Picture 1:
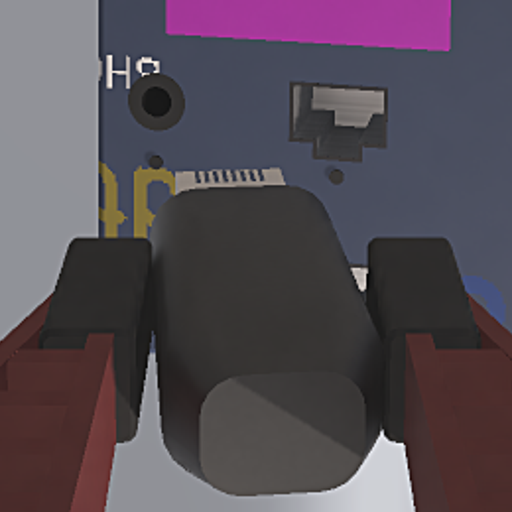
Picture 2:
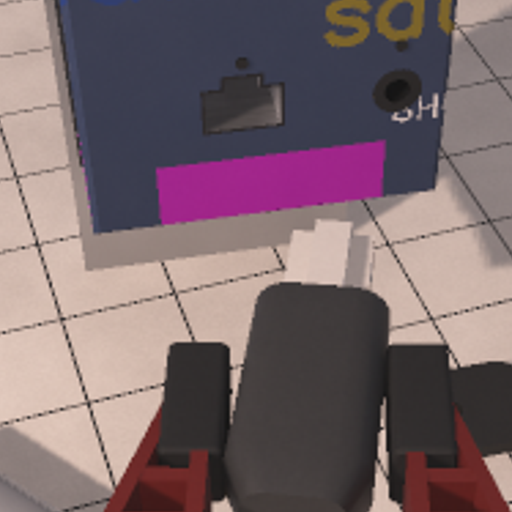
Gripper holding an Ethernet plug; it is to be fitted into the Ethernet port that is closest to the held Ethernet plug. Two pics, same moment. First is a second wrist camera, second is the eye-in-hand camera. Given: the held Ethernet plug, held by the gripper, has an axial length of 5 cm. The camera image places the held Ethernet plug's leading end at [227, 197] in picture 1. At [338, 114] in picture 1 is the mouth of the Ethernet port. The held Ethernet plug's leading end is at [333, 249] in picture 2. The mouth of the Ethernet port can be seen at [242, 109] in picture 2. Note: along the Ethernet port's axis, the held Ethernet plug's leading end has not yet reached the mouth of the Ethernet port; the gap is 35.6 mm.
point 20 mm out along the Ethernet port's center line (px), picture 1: [312, 158]
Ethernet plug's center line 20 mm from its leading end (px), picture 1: [245, 272]
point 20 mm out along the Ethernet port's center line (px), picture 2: [266, 188]
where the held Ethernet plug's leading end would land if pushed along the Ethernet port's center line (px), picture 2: [284, 103]
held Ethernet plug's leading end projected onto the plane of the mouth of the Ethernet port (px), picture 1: [289, 113]

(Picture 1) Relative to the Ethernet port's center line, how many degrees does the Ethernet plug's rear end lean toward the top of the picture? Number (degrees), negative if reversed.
-2.1

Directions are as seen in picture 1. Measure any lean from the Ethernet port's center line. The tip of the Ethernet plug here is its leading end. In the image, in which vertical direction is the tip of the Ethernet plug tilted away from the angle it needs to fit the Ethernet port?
Up

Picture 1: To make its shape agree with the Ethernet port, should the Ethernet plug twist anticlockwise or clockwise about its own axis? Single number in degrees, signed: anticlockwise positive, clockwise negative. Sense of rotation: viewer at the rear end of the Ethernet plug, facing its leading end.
-0.4

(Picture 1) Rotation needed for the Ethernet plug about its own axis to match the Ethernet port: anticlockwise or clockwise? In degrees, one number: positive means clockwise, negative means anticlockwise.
0.4
